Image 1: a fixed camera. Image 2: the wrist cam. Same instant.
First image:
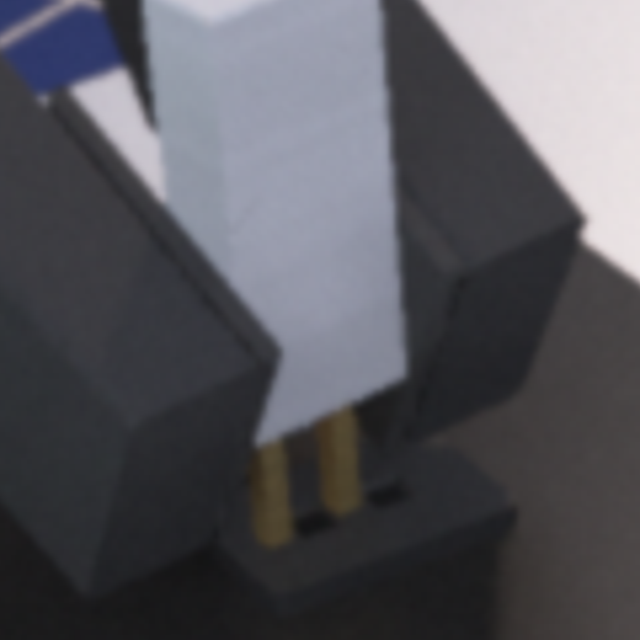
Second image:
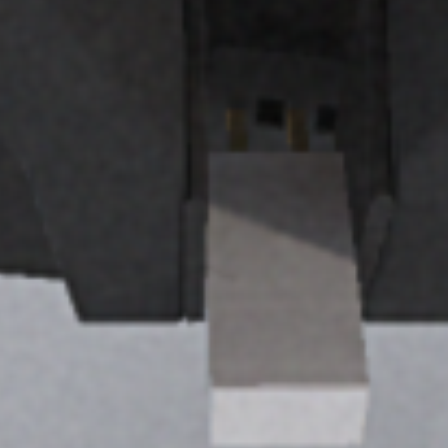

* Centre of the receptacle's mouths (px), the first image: (350, 505)
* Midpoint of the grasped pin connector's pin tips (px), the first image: (308, 521)
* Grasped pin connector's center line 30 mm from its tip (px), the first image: (267, 61)
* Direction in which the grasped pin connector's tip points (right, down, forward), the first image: [0.10, 0.80, 0.59]
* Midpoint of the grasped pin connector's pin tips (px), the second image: (266, 116)
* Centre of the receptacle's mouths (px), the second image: (300, 117)
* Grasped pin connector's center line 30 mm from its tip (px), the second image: (284, 365)
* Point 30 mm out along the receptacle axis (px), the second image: (324, 365)
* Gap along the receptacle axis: 0.2 mm
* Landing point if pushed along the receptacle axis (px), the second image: (266, 115)
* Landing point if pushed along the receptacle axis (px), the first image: (308, 524)
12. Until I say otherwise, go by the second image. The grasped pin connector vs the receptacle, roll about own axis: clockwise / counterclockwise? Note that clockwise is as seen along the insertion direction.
Counterclockwise
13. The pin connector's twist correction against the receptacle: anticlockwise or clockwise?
The twist correction is clockwise.
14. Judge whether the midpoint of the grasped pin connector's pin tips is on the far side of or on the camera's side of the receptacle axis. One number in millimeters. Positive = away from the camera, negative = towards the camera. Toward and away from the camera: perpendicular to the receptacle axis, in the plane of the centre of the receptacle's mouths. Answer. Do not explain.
-0.5
